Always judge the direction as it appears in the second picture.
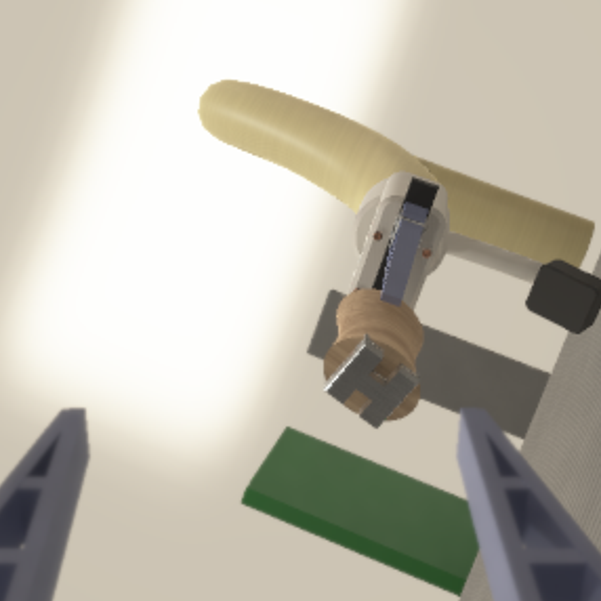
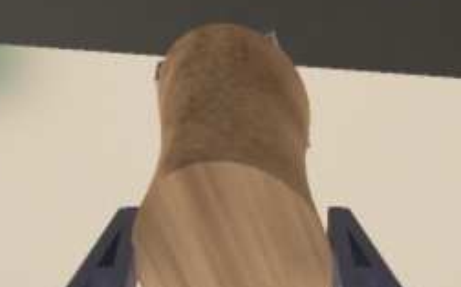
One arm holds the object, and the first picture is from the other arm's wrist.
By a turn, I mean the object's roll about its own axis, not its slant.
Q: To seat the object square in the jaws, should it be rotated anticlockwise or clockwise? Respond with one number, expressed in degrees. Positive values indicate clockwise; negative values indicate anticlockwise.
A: 19.0
